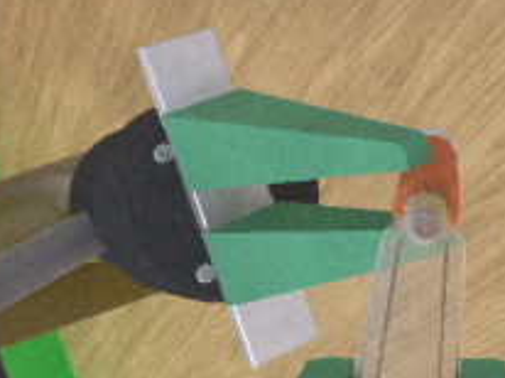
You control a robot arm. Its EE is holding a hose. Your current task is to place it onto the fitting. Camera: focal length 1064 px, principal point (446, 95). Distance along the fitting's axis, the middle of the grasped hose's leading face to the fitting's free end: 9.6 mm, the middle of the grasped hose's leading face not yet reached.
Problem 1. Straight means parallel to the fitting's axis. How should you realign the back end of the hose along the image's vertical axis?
Tilt it up
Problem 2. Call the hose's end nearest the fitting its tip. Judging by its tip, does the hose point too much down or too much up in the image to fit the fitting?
up
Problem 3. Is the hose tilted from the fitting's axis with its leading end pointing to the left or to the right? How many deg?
1.8 degrees right
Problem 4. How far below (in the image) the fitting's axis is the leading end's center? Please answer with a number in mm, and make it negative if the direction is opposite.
1.4
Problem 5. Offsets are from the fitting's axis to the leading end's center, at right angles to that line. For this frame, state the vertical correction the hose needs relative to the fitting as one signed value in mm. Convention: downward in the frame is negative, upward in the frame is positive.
+1.4 mm
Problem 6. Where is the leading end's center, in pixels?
(422, 250)
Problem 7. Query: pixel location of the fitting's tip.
(424, 227)
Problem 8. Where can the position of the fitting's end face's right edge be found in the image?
(442, 227)
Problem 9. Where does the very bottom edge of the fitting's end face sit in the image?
(424, 245)
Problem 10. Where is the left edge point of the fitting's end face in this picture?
(405, 227)
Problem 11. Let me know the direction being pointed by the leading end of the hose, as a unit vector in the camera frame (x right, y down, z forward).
[0.03, -0.35, 0.93]
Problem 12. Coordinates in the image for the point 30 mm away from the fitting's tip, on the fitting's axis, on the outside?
(419, 278)
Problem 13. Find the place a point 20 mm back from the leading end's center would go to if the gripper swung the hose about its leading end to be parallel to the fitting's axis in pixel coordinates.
(418, 287)
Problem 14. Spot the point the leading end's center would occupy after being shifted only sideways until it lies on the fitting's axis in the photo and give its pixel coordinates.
(423, 241)
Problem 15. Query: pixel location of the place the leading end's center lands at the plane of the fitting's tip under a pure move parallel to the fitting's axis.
(423, 235)
